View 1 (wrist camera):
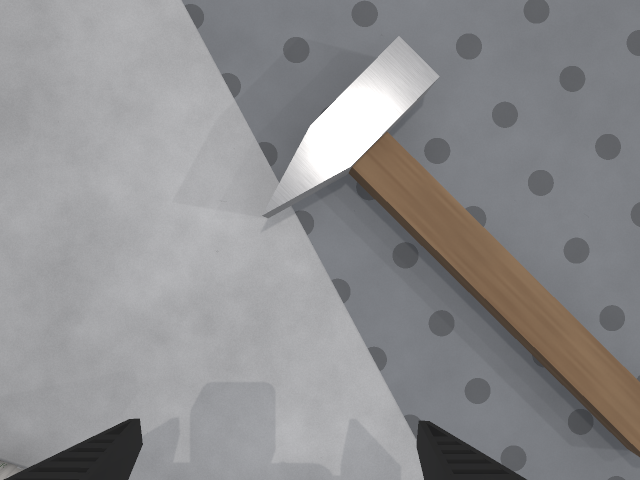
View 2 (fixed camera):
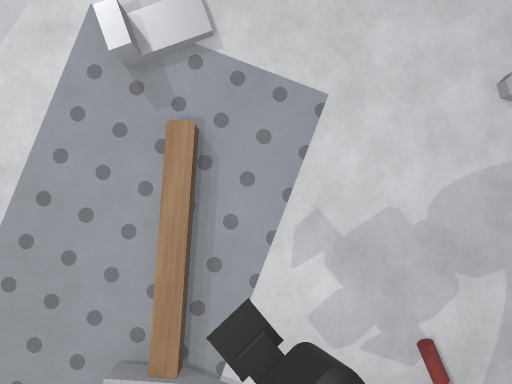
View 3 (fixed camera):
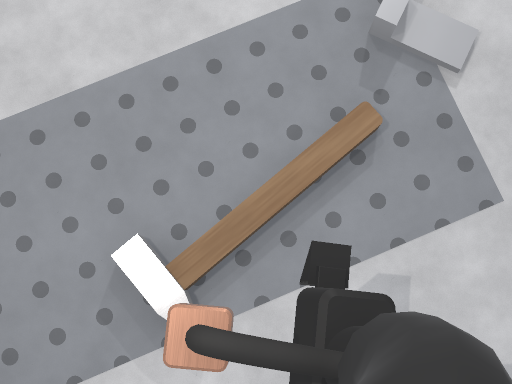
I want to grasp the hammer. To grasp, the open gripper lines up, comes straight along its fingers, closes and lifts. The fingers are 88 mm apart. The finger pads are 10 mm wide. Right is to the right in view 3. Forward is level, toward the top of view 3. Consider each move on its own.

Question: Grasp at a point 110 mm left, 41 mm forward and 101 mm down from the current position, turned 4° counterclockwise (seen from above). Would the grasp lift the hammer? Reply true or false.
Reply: false

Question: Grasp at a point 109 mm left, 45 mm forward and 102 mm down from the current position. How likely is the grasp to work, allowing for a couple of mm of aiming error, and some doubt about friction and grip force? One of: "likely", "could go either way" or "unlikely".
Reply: unlikely

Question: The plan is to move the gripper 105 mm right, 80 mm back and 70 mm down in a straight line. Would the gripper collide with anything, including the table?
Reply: No
